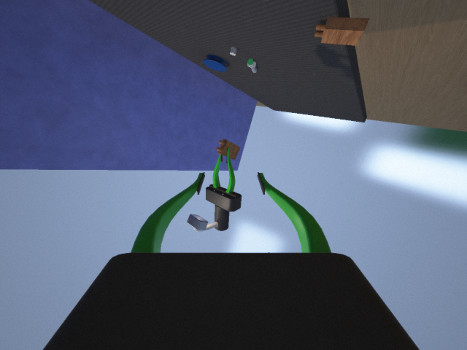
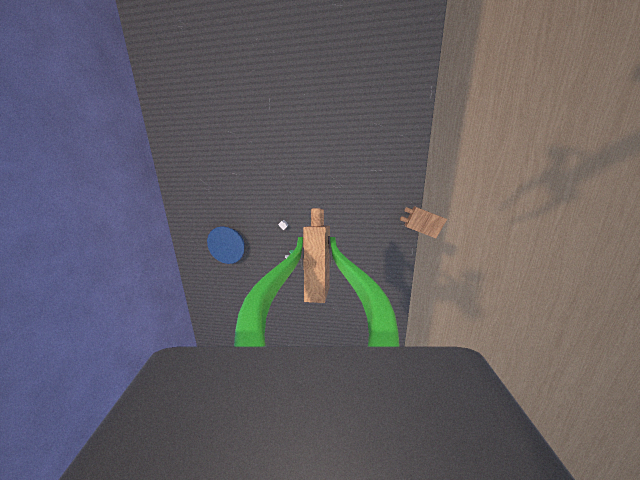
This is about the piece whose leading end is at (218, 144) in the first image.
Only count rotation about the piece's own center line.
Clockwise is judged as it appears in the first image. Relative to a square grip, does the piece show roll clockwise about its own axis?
Yes

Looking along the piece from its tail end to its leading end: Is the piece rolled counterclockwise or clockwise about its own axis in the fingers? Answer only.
Counterclockwise
